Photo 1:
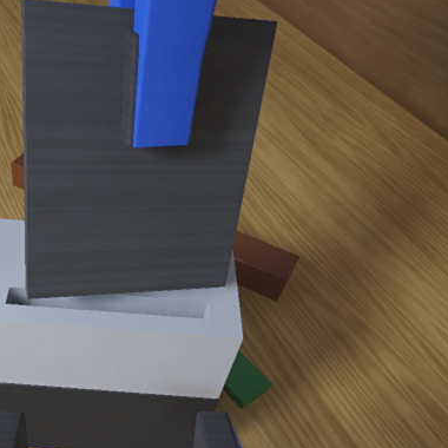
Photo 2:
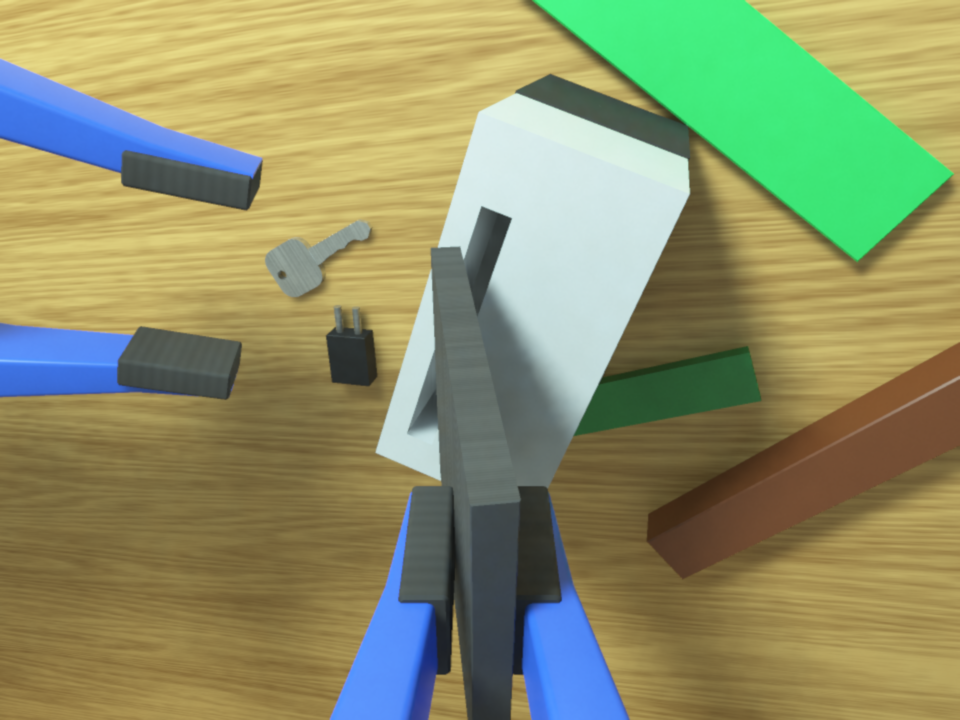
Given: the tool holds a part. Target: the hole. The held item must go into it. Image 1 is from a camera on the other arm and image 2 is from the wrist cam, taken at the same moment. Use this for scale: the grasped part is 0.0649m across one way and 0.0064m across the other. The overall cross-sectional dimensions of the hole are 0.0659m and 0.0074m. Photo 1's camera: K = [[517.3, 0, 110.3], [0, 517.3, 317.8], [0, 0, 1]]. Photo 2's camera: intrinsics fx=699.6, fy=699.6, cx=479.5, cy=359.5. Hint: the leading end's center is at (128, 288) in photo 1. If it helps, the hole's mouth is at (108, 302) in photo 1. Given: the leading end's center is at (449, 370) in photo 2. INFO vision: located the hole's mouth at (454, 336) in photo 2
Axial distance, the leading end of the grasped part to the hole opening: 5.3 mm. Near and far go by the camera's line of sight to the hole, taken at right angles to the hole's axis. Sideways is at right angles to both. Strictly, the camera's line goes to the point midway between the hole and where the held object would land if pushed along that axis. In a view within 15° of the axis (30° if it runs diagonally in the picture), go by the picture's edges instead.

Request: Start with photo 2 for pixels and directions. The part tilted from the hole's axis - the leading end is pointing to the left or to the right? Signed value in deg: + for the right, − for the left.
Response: -22.1
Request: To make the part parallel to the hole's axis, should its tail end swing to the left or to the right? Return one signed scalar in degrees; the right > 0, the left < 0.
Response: -22.1
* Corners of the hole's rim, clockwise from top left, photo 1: (9, 286), (208, 301), (209, 319), (5, 304)
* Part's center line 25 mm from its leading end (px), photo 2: (459, 437)
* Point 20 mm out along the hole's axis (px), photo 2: (428, 373)
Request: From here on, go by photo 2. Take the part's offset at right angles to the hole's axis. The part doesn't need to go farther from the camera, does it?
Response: No, it doesn't.
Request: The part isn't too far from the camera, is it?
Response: Yes, it is.
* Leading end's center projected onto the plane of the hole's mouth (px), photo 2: (455, 361)
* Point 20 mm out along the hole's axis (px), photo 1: (110, 259)
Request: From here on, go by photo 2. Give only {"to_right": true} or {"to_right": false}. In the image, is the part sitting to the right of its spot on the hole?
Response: {"to_right": true}
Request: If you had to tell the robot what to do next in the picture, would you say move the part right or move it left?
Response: I'd say move it left.
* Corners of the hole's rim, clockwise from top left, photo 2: (481, 205), (512, 218), (432, 444), (406, 434)
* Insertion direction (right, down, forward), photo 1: [-0.04, 0.61, 0.79]
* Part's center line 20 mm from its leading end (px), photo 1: (134, 228)
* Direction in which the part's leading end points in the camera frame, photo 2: [-0.12, -0.55, 0.82]
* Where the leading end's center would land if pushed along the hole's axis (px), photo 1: (127, 299)
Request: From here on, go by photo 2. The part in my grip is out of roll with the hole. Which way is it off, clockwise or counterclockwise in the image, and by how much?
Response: Counterclockwise, by 17.7°.
